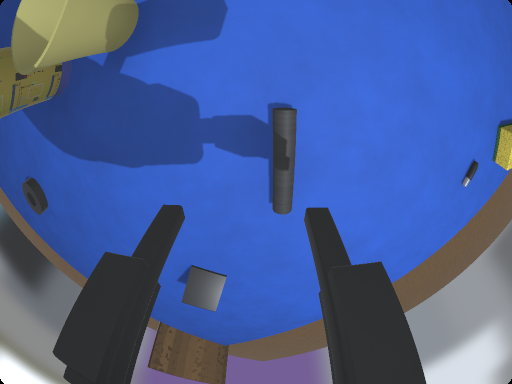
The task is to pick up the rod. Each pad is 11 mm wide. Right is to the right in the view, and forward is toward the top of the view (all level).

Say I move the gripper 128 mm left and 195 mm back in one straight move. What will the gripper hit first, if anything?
Nothing

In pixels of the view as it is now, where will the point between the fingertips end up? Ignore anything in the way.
(161, 315)

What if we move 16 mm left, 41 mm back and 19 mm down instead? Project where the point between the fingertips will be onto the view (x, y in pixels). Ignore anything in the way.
(227, 238)

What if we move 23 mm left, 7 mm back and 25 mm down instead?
(215, 197)
